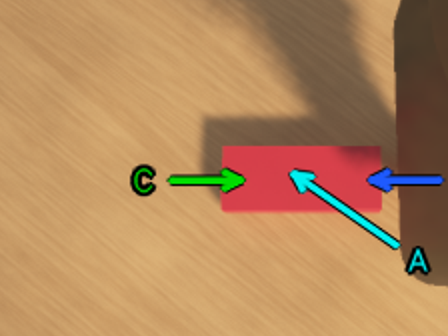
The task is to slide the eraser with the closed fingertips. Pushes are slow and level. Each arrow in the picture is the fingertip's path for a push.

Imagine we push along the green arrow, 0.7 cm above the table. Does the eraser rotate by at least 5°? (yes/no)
no

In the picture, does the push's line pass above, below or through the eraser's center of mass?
Through it

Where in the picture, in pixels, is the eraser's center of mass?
(302, 180)

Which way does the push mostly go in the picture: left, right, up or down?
right

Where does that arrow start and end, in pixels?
From (171, 180) to (240, 180)
